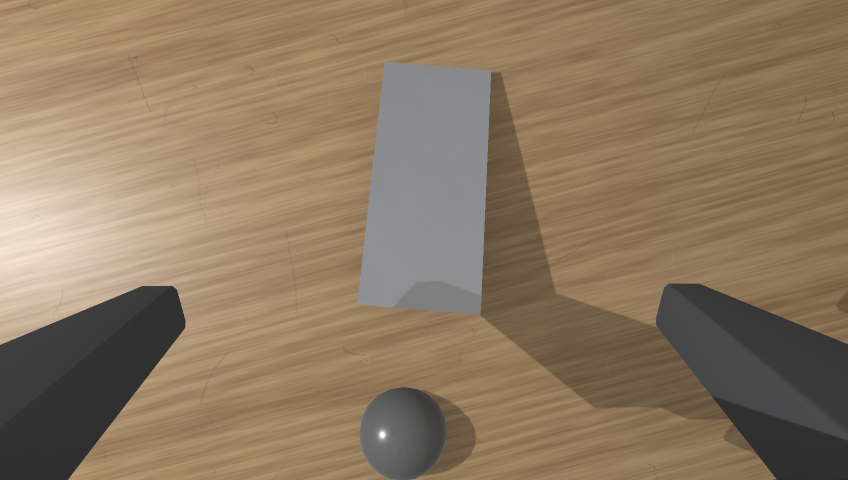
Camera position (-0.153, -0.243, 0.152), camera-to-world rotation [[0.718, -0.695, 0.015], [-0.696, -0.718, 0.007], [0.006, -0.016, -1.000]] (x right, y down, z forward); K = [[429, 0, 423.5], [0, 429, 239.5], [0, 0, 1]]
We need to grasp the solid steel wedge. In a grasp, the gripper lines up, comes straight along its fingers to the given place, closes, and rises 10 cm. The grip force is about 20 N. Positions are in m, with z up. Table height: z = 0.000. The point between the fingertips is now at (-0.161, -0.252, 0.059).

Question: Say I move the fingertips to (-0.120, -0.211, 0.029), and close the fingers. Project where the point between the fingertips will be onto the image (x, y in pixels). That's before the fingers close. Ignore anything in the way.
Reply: (426, 89)

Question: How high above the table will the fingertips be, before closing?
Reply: 0.029 m

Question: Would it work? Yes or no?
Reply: No

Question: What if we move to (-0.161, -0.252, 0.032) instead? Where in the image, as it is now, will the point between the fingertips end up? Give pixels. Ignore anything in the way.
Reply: (421, 291)

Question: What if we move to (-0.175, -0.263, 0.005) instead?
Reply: (416, 335)

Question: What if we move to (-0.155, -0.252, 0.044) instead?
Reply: (440, 277)

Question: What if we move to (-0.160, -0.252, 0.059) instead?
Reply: (425, 300)
